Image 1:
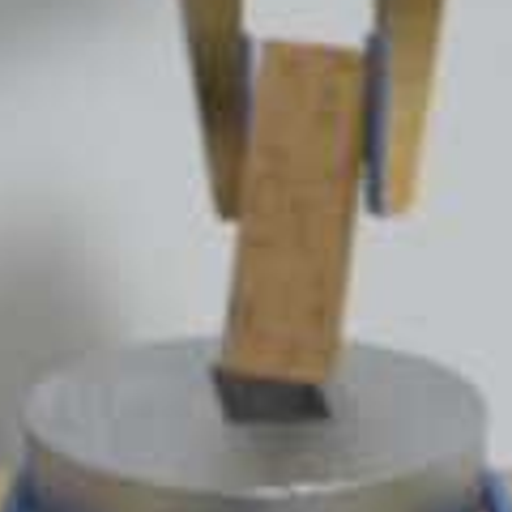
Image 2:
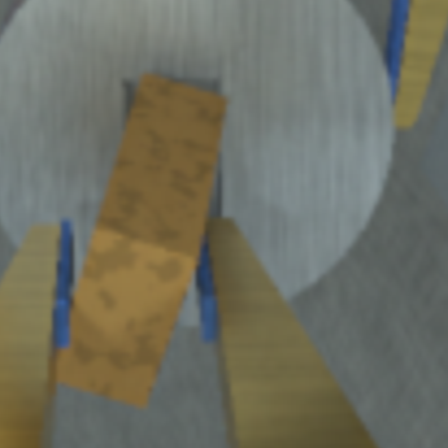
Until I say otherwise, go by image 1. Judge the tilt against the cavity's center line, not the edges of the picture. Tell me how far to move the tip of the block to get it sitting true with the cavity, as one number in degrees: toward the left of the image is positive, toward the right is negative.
-7.4°

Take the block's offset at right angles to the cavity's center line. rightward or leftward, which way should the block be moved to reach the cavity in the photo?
leftward

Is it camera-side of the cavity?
Yes.

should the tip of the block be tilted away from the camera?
yes

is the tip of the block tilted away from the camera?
no

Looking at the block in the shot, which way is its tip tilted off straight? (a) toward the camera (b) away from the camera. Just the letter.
a
